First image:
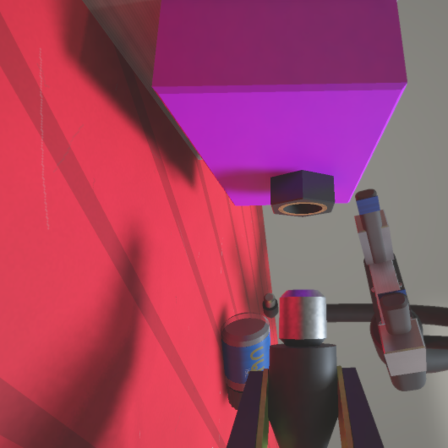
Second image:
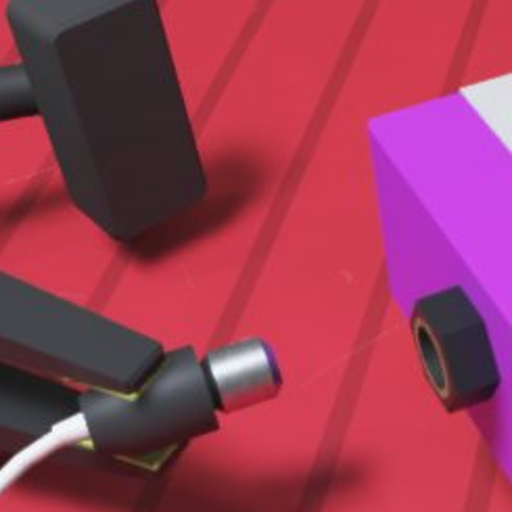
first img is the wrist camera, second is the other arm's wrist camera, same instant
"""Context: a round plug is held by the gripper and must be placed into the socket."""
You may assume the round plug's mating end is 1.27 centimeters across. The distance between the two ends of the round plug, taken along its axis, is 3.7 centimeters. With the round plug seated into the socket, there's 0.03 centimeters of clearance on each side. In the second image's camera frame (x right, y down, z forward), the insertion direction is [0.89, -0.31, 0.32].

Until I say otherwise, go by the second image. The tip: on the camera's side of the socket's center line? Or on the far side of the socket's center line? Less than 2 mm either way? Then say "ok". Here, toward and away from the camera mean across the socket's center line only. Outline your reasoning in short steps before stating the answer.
The second image: tip at (275, 363), socket at (431, 358)
The first image: tip at (302, 290), socket at (302, 209)
Let g be the gap along the axis, d the offset away from the second image's camera, and s the offset downward in the second image
s ≈ -9.1 mm
In the second image it looks 28.9 mm out along the axis: 0.97 g + 0.23 d = 28.9
In the first image it looks -0.7 mm across the axis (right is positive): -0.68 d - 0.73 s = -0.7
Solving: g = 27.2 mm, d = 10.8 mm
=> Far side

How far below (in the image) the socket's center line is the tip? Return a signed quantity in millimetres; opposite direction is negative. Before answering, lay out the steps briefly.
Tip at (275, 363), socket at (431, 358)
Gap along the axis ≈ 27.2 mm
Pushed straight in, it lands at (404, 318)
Its miss has a component of 46.2 px up in the image
Scale that way ≈ 5.05 px/mm
Offset = 46.2 / 5.05 = 9.1 mm
=> -9.1

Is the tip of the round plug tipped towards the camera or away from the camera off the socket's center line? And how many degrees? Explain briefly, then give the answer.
If it were straight, the round plug would be seen about 83° from end-on
It's seen about 85° from end-on
Its back end leans 85 - 83 = 2° away from the camera, so its tip points towards the camera
=> 2° towards
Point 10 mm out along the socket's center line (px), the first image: (303, 238)
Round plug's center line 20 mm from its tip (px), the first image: (303, 370)
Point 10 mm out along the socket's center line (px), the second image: (383, 375)
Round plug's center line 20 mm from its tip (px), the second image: (175, 396)
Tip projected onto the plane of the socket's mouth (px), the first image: (300, 196)

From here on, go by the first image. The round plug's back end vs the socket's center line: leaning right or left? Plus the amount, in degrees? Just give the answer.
1° left

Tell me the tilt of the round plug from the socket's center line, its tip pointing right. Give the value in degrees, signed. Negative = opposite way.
1
